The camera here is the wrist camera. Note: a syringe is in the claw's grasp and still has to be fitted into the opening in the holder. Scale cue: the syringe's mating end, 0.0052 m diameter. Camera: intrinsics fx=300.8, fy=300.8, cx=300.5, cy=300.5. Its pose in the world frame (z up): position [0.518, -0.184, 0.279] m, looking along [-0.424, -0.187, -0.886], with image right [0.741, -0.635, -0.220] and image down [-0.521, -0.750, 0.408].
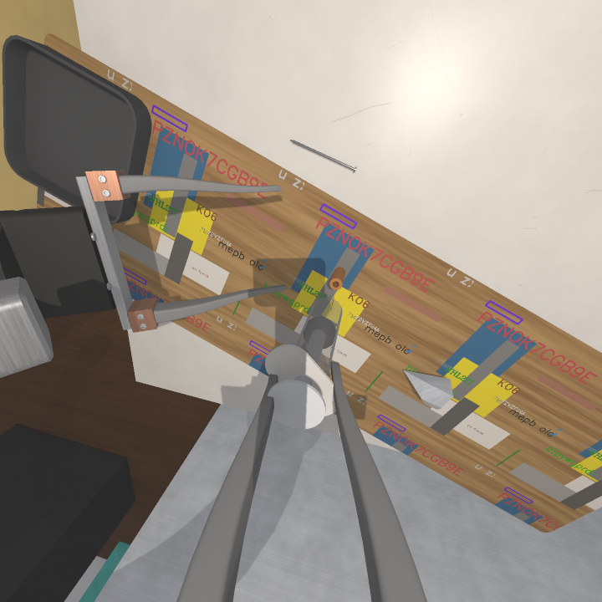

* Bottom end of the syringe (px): (331, 297)
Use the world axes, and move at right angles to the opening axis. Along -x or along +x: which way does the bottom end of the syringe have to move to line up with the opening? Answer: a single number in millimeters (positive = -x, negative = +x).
0
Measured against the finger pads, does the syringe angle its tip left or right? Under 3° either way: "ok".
Right
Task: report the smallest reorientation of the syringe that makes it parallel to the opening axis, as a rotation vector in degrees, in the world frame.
[0, 0, 0]
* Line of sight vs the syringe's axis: 25°
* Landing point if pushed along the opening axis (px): (335, 284)
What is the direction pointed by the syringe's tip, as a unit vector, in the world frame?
[0.00, 0.00, -1.00]
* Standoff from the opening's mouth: 27 mm
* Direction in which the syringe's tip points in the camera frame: [0.22, -0.41, 0.89]
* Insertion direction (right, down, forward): [0.22, -0.41, 0.89]
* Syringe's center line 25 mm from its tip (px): (326, 312)
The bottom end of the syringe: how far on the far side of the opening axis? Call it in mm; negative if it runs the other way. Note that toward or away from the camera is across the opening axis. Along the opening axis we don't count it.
0
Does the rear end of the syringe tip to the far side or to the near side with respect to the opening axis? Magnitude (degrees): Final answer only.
0°
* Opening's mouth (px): (335, 284)
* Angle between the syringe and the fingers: 12°
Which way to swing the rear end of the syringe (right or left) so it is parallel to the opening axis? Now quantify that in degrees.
0°
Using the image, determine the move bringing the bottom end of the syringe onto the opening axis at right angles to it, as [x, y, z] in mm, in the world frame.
[0.0, 0.0, 0.0]
